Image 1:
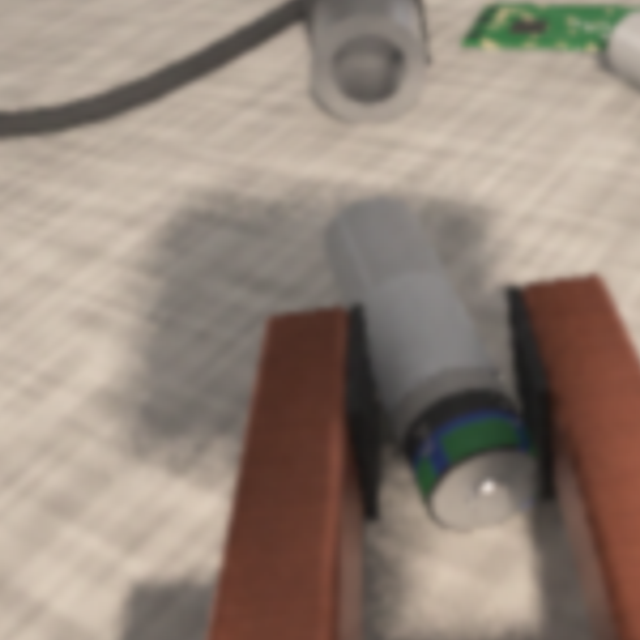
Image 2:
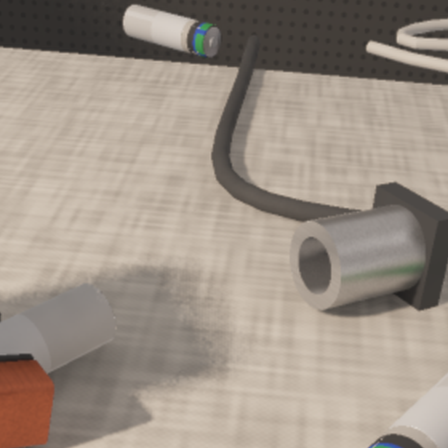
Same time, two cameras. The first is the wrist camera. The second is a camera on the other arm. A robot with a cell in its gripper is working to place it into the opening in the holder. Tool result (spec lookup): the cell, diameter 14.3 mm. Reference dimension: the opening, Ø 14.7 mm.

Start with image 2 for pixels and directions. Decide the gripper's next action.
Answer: Swing the cell's back end 11.9° toward the top of the picture and 8.2° further from the camera, pivoting on its leading end. Shift the cell 1.1 mm nearer to the camera. Then guide it straight in.
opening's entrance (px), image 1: [368, 69]
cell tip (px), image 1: [370, 235]
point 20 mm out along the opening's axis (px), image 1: [371, 114]
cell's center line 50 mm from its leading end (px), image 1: [487, 491]
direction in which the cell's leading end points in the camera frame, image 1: [-0.27, -0.61, 0.74]
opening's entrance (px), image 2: [314, 266]
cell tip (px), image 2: [98, 312]
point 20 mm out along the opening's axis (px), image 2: [247, 280]
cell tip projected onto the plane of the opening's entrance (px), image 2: [311, 265]
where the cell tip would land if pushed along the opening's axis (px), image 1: [363, 71]
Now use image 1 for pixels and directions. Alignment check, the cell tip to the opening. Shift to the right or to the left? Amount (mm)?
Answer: right, 1.1 mm
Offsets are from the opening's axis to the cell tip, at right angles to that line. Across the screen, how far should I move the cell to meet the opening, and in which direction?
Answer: 1.1 mm to the right
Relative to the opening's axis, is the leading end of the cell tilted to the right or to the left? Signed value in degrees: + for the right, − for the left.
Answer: -13.6
